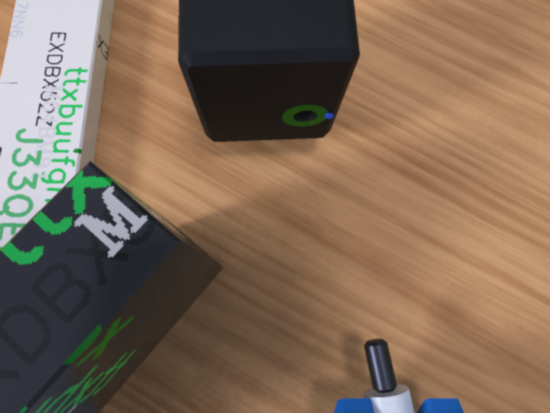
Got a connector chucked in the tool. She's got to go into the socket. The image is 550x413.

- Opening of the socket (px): x=305, y=116
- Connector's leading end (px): x=374, y=340
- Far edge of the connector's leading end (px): x=374, y=339
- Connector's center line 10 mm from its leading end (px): x=384, y=385
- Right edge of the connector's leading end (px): x=382, y=339
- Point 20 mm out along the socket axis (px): x=311, y=196
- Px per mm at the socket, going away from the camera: 1.9
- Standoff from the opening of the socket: 53 mm
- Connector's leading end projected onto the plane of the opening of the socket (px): x=353, y=131

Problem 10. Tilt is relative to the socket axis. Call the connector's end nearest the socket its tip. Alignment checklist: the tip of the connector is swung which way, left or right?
left

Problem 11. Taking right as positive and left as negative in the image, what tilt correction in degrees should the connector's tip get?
7°

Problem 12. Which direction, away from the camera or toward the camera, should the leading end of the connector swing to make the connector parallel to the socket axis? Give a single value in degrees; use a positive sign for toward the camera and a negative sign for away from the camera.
-1

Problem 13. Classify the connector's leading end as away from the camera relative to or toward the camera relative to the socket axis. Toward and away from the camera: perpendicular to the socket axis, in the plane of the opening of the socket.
Away

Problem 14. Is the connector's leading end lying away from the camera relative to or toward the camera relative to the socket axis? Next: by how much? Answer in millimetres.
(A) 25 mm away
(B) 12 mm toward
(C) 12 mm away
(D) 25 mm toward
C
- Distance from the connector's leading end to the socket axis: 17 mm
